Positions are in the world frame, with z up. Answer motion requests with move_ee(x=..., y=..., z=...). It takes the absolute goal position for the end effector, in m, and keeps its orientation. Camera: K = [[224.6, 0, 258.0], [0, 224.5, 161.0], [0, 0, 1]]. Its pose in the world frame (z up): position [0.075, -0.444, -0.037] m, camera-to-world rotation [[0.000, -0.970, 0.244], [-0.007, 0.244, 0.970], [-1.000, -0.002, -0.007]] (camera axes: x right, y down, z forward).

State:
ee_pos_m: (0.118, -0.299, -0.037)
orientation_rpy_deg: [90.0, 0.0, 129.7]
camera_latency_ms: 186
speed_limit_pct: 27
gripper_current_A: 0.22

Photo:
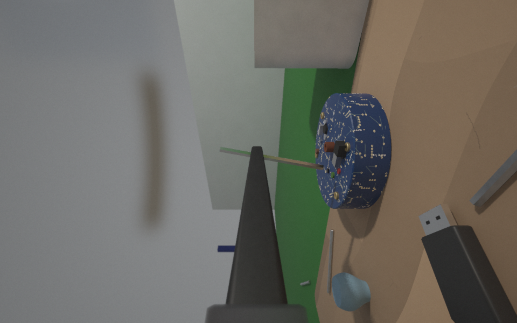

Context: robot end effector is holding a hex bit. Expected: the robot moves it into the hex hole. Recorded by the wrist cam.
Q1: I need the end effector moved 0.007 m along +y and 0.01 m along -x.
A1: move_ee(x=0.108, y=-0.292, z=-0.037)
